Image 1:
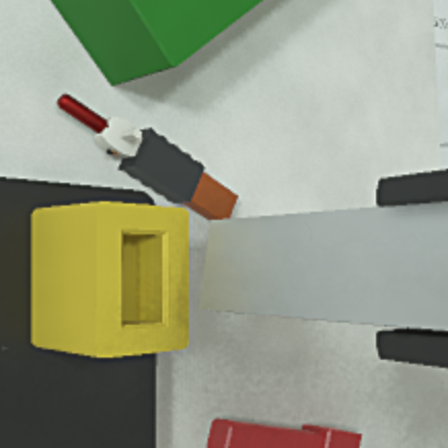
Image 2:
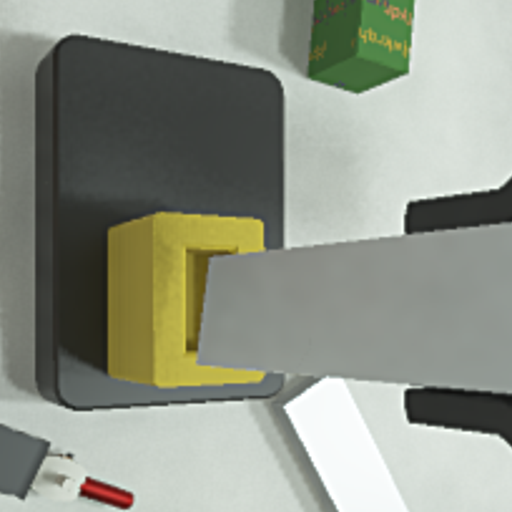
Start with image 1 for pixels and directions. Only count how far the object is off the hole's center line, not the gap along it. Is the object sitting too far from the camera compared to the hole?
Yes
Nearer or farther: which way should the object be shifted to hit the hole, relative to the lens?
Nearer
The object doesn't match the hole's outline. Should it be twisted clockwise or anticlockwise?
anticlockwise
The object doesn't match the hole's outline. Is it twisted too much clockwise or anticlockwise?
clockwise
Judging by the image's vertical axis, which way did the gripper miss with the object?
Up
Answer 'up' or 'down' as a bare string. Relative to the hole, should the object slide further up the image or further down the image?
down
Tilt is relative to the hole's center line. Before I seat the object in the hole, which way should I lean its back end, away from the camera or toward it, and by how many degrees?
Away from the camera, by 5 degrees.
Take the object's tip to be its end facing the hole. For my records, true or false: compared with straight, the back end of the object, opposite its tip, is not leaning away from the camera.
True
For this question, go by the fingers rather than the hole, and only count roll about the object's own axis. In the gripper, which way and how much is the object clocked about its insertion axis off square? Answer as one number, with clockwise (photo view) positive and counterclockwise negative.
8°
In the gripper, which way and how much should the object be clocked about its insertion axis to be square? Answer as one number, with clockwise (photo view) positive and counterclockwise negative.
-8°
